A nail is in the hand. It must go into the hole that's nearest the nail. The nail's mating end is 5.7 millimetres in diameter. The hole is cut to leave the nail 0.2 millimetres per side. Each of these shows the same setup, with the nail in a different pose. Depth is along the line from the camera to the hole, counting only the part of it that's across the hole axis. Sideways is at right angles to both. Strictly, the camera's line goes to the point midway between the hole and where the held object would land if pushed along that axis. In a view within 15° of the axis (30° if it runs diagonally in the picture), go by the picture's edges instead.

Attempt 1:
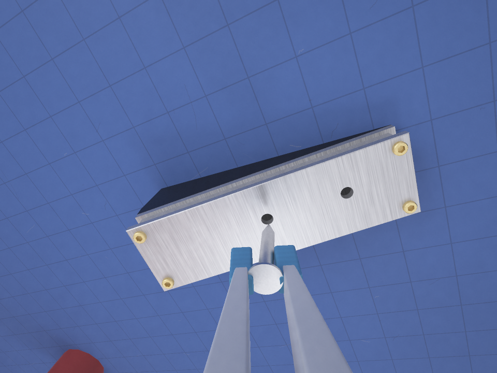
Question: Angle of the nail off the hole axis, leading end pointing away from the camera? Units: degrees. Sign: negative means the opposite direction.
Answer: +4
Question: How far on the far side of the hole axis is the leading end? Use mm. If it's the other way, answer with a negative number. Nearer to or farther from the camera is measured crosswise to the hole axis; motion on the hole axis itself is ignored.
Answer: -1.3

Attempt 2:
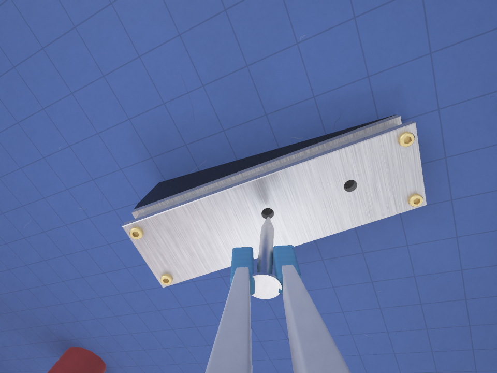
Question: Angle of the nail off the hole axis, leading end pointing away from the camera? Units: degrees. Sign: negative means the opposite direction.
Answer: -6
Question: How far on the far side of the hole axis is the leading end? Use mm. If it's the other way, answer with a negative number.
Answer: -1.1

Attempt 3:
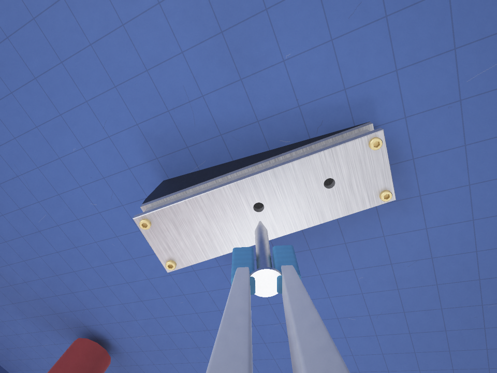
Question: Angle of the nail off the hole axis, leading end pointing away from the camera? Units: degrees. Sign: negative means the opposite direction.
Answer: 0
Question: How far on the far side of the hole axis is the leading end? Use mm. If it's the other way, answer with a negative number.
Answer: -6.4

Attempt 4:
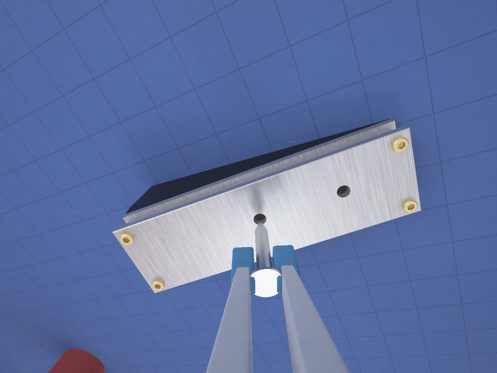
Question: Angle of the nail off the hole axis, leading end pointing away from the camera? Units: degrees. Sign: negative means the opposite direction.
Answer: 0
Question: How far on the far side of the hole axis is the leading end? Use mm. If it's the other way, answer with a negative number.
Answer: 0.0

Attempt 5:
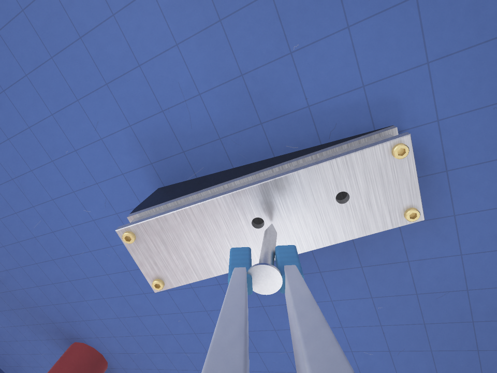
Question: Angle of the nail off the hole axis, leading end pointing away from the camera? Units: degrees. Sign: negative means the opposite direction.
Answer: +2
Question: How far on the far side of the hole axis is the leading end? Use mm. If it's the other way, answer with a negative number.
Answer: -0.2

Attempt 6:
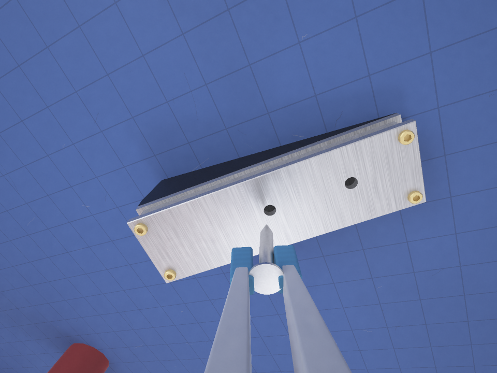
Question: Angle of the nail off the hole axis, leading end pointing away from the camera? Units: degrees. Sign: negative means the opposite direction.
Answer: +6
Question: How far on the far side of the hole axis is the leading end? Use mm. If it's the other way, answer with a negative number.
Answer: +3.3

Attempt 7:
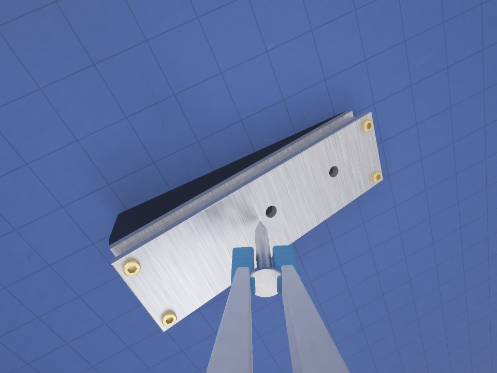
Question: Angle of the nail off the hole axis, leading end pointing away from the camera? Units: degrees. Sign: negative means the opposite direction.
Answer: +15
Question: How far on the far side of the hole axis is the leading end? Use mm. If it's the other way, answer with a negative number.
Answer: -3.2

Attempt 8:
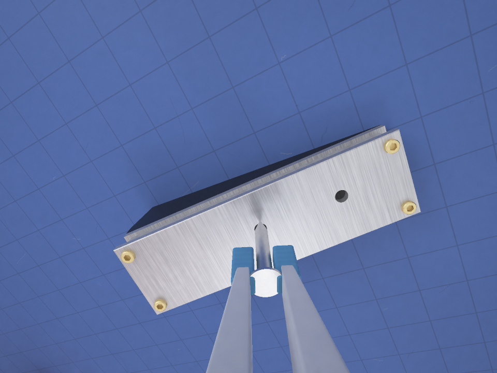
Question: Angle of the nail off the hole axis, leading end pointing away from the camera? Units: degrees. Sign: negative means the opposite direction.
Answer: -6
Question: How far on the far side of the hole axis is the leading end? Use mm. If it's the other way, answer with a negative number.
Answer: -4.3
